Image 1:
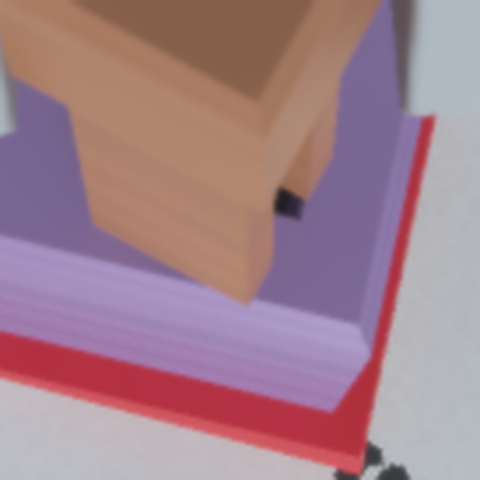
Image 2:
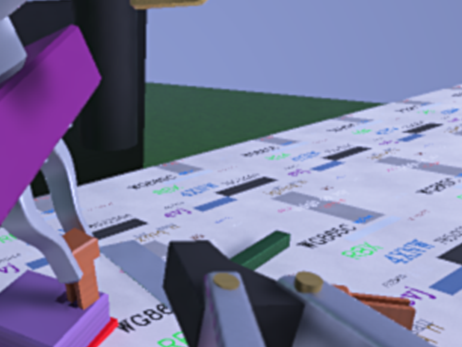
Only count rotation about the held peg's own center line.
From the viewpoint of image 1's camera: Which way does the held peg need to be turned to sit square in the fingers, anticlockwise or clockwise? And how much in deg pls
32° anticlockwise

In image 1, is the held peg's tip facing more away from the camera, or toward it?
Away

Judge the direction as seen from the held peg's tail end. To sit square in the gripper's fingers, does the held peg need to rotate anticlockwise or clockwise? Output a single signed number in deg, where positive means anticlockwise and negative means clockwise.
32
